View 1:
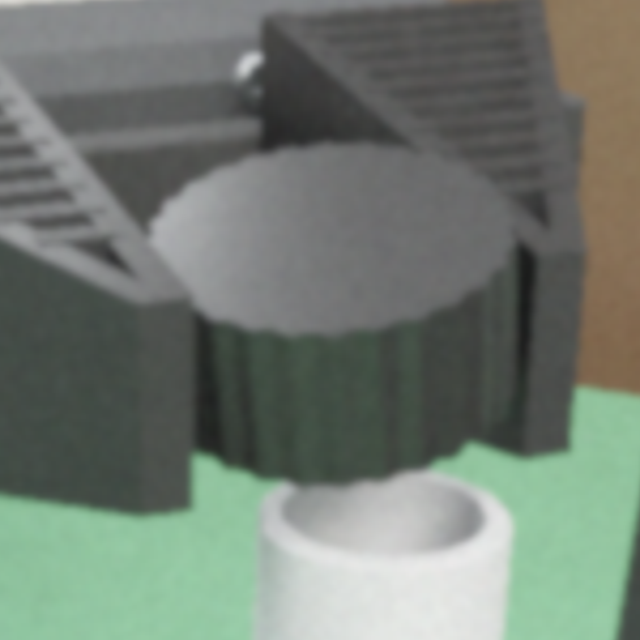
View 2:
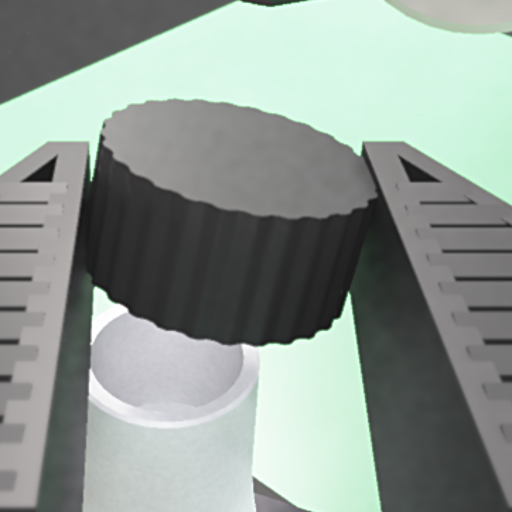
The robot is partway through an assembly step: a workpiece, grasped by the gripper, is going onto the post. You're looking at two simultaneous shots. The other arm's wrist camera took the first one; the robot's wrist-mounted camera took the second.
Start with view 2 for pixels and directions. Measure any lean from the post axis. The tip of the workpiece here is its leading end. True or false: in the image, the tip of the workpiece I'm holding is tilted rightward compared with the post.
False

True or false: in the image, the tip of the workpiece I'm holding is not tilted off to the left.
False

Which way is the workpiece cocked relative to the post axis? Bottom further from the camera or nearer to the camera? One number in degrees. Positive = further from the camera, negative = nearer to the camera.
-11
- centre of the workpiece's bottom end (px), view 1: (337, 382)
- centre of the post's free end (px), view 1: (383, 513)
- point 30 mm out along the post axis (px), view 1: (403, 173)
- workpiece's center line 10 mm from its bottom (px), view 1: (331, 279)
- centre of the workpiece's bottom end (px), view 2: (213, 271)
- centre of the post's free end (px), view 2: (166, 354)
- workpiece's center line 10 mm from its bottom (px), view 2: (232, 189)
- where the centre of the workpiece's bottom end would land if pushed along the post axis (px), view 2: (210, 354)
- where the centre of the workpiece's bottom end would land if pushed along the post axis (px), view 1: (330, 521)

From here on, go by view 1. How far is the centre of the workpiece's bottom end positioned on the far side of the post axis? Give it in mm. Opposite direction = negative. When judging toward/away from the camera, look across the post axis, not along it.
-2
